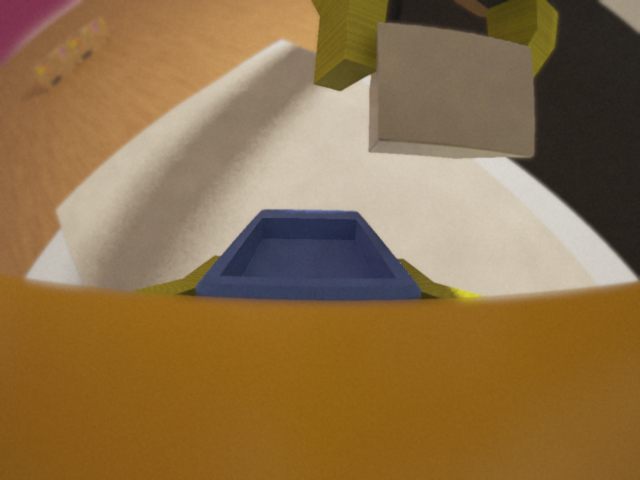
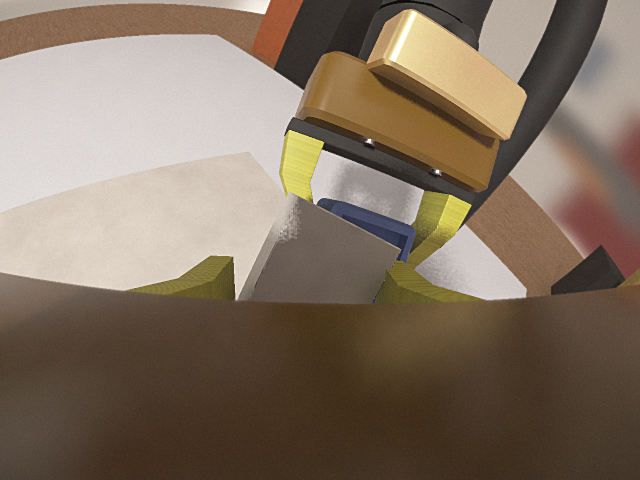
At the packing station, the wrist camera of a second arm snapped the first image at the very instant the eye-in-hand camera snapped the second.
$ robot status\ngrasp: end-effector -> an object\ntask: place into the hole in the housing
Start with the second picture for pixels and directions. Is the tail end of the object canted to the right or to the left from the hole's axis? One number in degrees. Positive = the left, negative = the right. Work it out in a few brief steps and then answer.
Leading end at (297,281)
10 mm back along its center line: (301,292)
If it were straight, that would be at (301,292)
The difference has a component of 0.1 px to the left
At about 3.25 px/mm, that's 0.1 / 3.25 = 0.0 mm
Its tail end leans asin(0.0 / 10) = 0° that way
So: 0

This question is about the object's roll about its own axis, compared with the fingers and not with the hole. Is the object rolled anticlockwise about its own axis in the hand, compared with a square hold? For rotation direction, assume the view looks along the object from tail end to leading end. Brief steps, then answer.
Across its leading end, its midline runs from (266,341) to (331,214)
Square in the fingers, that would run from (296,346) to (298,206)
So it's rolled about 26° clockwise
So: No

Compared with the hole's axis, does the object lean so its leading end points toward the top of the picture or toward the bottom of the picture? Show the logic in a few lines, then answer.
Leading end at (297,281)
10 mm back along its center line: (301,292)
If it were straight, that would be at (301,292)
The difference has a component of 0.9 px toward the bottom of the picture
At about 3.06 px/mm, that's 0.9 / 3.06 = 0.3 mm
Its tail end leans asin(0.3 / 10) = 2° that way, so its leading end points toward the top of the picture
So: Up

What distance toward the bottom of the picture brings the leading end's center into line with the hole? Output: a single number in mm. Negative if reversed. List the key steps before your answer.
Leading end at (297,281), hole at (357,282)
Gap along the axis ≈ 24.1 mm
Pushed straight in, it lands at (289,263)
Its miss has a component of 22.9 px toward the top of the picture
Scale that way ≈ 2.26 px/mm
Offset = 22.9 / 2.26 = 10.1 mm
So: 10.1

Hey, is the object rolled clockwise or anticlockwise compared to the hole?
Clockwise

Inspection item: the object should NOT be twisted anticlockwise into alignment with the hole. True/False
False

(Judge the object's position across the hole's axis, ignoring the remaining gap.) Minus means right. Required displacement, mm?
-29.6 mm

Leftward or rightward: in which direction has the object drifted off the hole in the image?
Leftward
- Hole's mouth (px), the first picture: (308,238)
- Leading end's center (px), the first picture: (430,152)
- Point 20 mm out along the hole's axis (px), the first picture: (310,161)
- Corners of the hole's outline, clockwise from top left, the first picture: (262,217), (356,219), (396,278), (219,275)
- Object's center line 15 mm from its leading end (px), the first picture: (431,97)
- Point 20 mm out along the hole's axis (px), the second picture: (373,298)
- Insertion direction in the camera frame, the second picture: [-0.20, -0.18, 0.96]
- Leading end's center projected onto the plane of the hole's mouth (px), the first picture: (423,241)
